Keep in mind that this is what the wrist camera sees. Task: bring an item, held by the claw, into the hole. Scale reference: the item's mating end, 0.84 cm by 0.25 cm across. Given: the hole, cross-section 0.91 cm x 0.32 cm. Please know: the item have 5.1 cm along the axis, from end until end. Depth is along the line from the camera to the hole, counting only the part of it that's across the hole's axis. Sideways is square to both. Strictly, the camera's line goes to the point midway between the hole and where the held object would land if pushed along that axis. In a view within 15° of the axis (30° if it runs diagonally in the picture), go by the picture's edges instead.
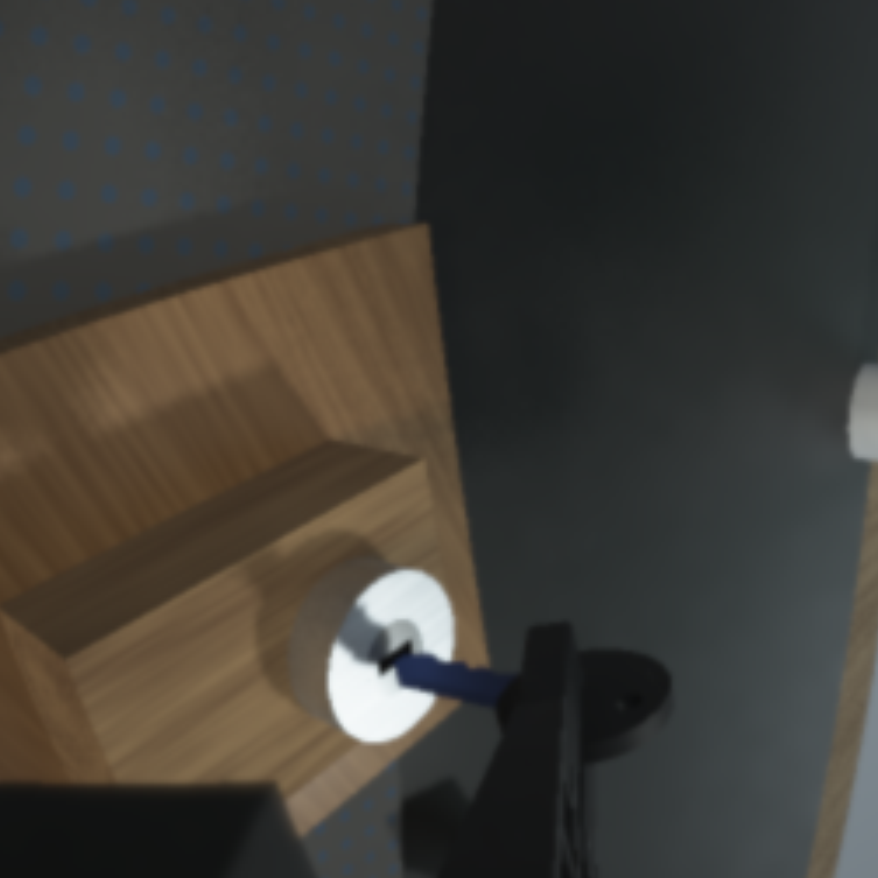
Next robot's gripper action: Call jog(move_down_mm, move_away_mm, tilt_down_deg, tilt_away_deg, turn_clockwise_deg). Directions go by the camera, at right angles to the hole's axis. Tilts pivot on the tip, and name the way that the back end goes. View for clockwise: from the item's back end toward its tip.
jog(-1.0, 1.2, 7, 4, -2)
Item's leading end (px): [400, 665]
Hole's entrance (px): [395, 657]
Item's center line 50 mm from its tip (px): [657, 715]
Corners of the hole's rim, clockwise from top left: [376, 663], [410, 637], [413, 652], [379, 678]
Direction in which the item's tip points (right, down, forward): [-0.85, 0.02, 0.53]
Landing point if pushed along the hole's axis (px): [389, 661]
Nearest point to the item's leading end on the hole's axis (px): [406, 661]
